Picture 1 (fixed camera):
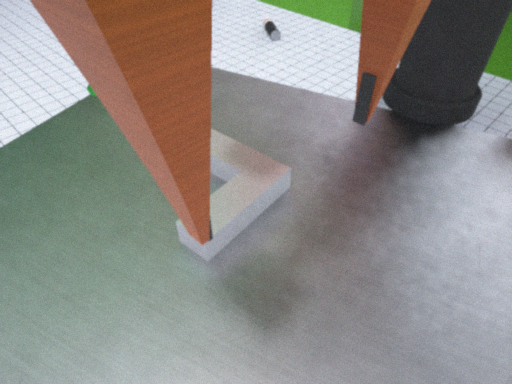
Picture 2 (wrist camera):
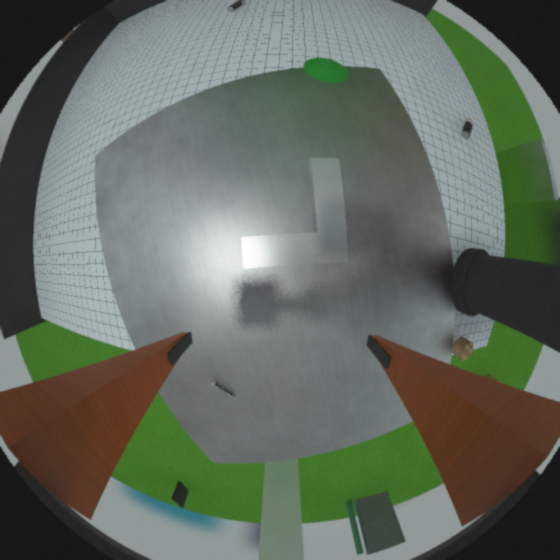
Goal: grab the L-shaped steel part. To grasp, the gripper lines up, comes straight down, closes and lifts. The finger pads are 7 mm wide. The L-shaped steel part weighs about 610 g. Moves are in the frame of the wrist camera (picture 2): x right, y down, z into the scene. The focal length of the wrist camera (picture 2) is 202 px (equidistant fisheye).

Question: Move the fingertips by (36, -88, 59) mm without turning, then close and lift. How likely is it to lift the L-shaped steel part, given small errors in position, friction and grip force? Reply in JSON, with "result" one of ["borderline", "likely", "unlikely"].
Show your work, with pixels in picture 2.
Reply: Open fingertips: (258, 221) and (374, 227)
Their height above the table: 6 mm
Way in: clear.
The fingers overlap it by 13 mm from their tips.
Width at the pads: 26 mm
Once gripped, the pads press on it head-on.
Weight: about 610 g
Center of mass: (309, 225), 19 mm horizontally from the middle of where it's gripped
The pads can hold that.
Answer: {"result": "likely"}

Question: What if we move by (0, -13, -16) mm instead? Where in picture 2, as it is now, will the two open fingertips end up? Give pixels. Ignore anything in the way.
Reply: (179, 322) and (380, 325)

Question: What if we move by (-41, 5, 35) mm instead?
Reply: (167, 327) and (297, 335)

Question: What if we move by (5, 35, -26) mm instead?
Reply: (190, 407) and (383, 407)

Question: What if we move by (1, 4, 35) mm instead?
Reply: (211, 330) and (349, 332)

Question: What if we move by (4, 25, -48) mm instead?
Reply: (167, 413) and (405, 413)

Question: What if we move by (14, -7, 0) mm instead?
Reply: (212, 328) and (386, 328)

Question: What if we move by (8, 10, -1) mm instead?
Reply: (204, 353) and (376, 354)
